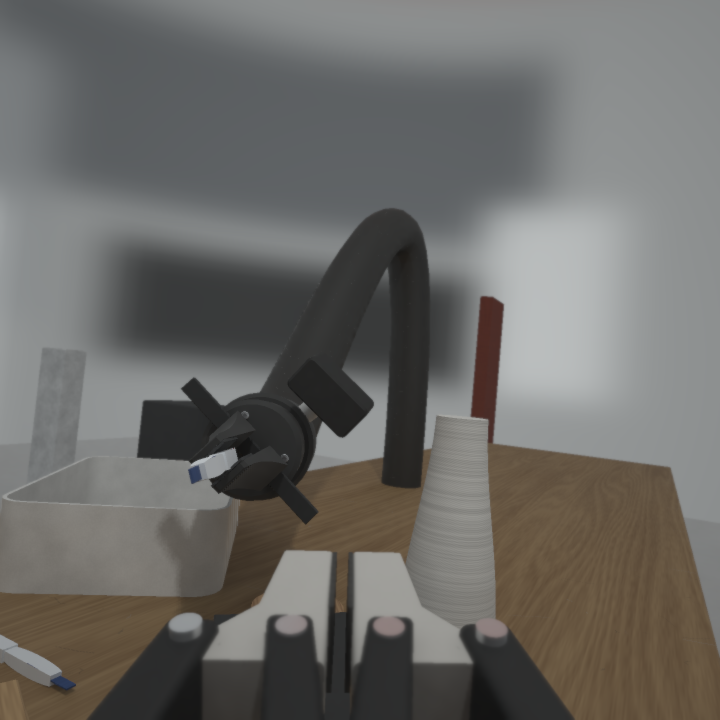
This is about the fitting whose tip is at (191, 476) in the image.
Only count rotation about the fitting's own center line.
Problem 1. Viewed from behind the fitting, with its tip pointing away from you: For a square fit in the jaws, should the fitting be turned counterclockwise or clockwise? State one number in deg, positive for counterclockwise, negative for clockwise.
-28

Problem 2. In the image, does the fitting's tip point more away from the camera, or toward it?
toward
